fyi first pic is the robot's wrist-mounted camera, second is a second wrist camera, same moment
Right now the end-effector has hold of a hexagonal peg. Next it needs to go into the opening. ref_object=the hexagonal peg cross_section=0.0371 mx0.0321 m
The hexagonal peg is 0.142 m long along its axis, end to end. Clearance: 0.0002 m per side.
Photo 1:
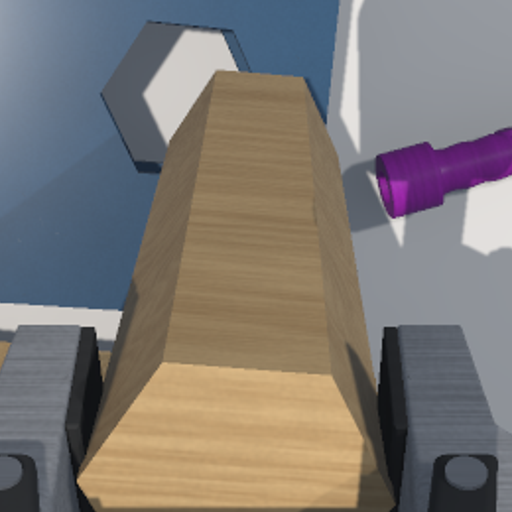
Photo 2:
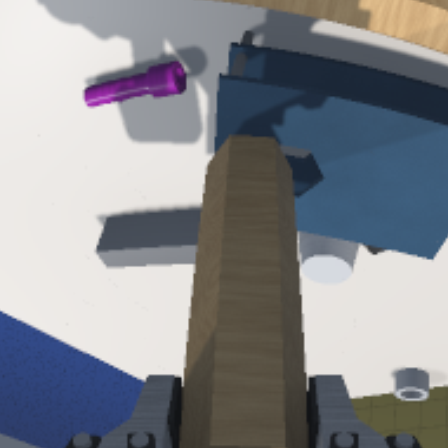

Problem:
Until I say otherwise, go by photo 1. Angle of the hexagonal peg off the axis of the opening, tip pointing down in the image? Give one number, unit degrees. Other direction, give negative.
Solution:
-11
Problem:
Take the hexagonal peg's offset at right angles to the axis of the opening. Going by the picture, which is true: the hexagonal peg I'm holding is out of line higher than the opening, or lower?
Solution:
lower
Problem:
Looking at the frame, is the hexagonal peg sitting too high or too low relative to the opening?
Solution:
Too low
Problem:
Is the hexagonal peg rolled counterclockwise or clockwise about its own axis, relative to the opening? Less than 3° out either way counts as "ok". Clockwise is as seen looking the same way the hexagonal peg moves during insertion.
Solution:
ok
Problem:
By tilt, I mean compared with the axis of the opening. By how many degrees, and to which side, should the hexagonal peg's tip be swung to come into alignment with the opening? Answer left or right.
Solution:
8 degrees, left
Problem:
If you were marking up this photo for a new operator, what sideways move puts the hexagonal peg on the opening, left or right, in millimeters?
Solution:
Left, 14 mm
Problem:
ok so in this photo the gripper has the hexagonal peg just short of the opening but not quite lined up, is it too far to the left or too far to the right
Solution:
too far to the right
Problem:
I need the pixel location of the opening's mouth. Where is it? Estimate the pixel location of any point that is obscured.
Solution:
(184,102)
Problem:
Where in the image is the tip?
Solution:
(253,147)
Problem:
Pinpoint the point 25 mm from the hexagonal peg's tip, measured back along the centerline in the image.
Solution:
(252,182)
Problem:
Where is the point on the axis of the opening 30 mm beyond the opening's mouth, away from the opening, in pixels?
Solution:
(195,110)
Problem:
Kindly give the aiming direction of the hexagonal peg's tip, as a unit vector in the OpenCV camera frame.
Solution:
[0.00, -0.49, 0.87]
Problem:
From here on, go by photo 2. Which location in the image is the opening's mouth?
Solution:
(284,171)
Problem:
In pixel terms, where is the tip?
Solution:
(249,166)
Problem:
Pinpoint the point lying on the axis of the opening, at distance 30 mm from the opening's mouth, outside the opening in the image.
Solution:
(276,219)
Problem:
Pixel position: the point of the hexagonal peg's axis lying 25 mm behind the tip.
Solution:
(248,200)
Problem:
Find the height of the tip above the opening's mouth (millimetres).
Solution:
9
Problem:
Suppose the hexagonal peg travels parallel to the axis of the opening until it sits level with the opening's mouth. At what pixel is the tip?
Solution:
(252,154)
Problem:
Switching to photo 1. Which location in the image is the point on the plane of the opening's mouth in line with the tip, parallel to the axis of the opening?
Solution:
(249,144)
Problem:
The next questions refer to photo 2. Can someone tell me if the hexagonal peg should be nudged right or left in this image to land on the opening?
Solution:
It should be nudged right.
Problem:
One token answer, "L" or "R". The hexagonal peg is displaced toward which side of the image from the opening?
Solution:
L
